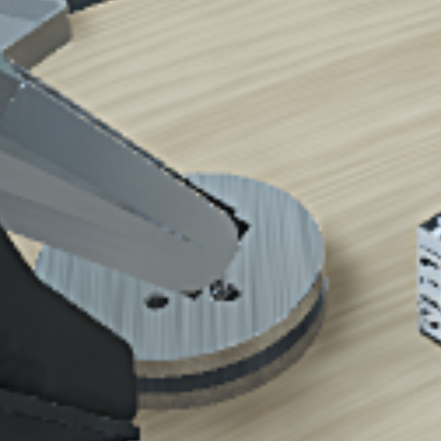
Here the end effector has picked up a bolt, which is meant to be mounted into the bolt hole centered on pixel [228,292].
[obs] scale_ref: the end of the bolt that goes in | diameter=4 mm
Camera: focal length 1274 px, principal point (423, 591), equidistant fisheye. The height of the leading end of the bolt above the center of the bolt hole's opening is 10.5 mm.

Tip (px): (220, 295)
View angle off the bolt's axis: 53°
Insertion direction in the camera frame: [0.00, 0.58, 0.81]
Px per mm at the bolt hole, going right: 4.3
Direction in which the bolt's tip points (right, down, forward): [0.04, 0.63, 0.78]
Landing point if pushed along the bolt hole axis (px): (225, 331)
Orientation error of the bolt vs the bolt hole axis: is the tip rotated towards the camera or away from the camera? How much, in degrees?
Unclear from this view: probably between 34° towards and 28° away. I'd look again from closer, or from another side.
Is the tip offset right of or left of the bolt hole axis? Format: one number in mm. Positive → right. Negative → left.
-2
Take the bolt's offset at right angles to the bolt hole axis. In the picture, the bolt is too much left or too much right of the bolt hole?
Too much left
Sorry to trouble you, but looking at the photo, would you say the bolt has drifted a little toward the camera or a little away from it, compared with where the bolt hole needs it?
toward
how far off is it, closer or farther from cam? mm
closer, 13 mm
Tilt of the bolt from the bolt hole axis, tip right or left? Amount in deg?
Unclear from this view: somewhere between 6° left and 43° right. A closer look or another angle would help.
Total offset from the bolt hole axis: 13 mm
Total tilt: 4°
